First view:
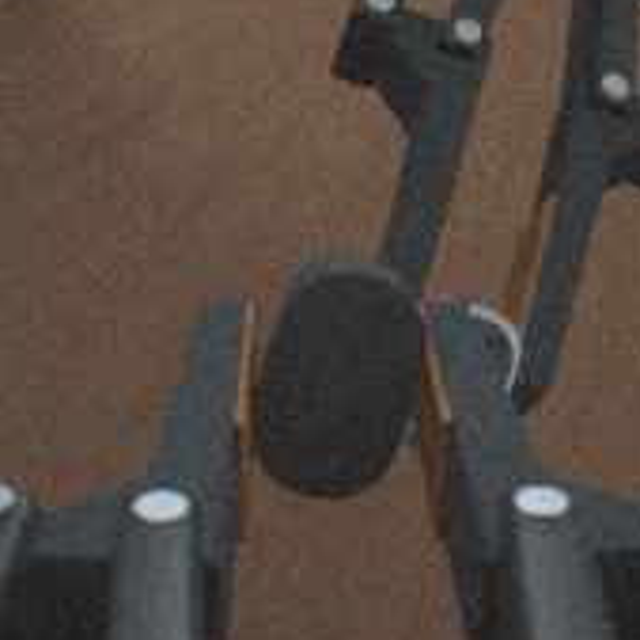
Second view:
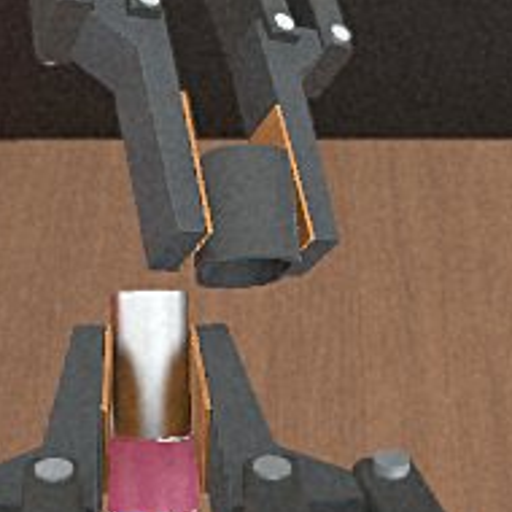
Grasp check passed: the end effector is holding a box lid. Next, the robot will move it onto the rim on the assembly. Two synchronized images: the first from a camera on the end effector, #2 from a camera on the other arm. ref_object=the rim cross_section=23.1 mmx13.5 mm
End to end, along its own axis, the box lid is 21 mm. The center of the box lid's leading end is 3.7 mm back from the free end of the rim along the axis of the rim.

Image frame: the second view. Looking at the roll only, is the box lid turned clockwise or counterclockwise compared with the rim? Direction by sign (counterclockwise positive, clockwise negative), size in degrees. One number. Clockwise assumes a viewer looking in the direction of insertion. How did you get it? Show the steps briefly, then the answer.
Across its leading end, its midline runs from (200, 275) to (291, 272)
Matched to the rim, that would run from (199, 275) to (291, 272)
So it's rolled about 2° counterclockwise
So: 2
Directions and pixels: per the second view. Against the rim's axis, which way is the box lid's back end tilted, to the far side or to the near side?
far side
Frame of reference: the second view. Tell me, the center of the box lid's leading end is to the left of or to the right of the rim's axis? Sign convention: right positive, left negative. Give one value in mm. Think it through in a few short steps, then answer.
Leading end at (246, 274), rim at (148, 296)
Gap along the axis ≈ 3.7 mm
Pushed straight on, it lands at (246, 294)
Its miss has a component of 98.6 px right
Scale that way ≈ 5.47 px/mm
Offset = 98.6 / 5.47 = 18.0 mm
So: 18.0
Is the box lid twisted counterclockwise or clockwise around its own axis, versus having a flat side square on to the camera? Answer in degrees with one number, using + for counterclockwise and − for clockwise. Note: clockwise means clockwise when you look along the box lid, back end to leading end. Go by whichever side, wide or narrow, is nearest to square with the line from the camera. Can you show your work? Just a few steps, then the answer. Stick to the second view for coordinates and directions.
Across its leading end, its midline runs from (200, 275) to (291, 272)
Square to the camera, that would run from (199, 277) to (292, 270)
So it's rolled about 13° counterclockwise
So: 13
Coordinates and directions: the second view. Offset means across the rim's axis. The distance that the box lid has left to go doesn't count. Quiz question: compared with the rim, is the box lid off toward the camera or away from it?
Away from it
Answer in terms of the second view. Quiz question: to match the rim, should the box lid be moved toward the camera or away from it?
Toward it
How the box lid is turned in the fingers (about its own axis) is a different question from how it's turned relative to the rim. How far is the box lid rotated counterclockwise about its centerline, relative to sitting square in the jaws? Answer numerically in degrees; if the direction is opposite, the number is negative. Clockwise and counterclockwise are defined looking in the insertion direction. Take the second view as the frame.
-16
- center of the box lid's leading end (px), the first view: (333, 353)
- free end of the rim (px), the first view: (459, 389)
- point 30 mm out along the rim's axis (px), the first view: (503, 418)
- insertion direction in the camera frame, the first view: [-0.01, 0.16, 0.99]
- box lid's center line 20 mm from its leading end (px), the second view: (238, 172)
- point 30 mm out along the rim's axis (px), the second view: (145, 136)
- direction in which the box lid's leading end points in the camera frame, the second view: [0.03, 0.94, -0.35]
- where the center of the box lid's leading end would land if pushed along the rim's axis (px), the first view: (332, 351)
